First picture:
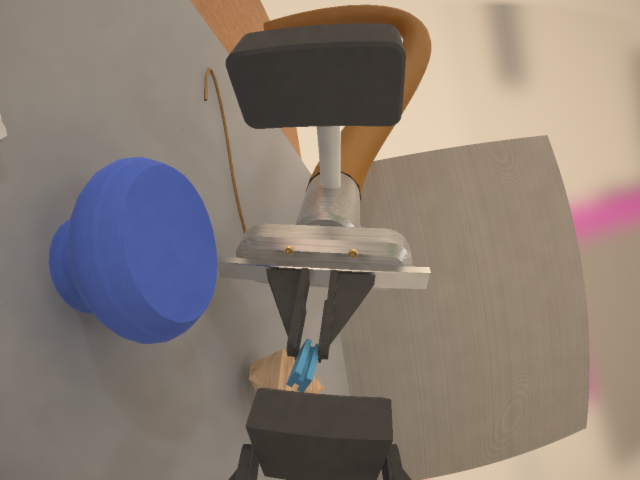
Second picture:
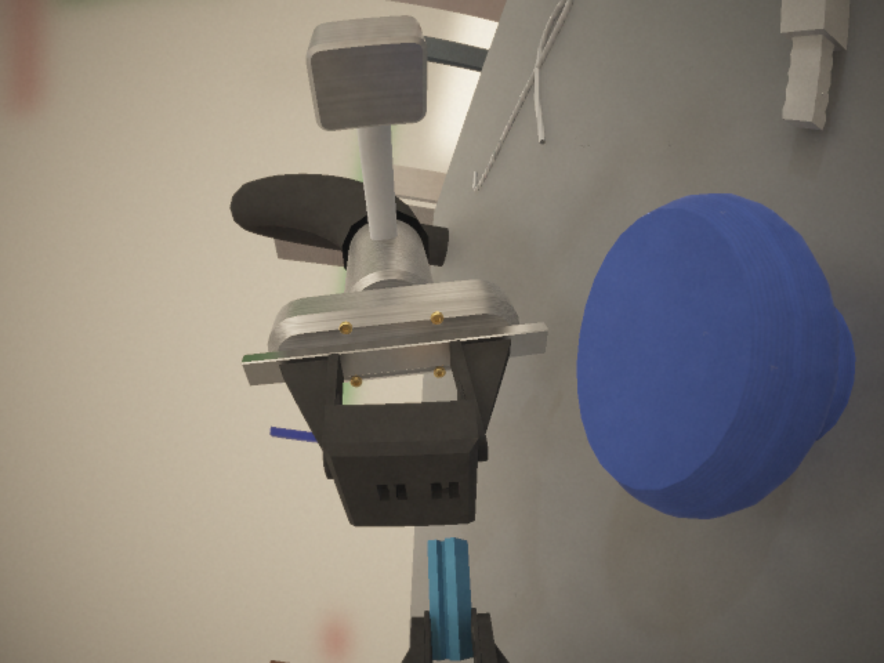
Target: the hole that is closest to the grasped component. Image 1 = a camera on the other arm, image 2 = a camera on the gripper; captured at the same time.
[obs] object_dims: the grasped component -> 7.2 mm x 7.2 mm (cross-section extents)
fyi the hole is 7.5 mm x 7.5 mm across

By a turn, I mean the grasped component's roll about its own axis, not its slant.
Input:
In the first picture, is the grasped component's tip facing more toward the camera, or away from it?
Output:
toward

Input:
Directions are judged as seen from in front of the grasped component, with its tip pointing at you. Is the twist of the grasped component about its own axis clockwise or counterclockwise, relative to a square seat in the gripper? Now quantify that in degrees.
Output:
clockwise, 29°
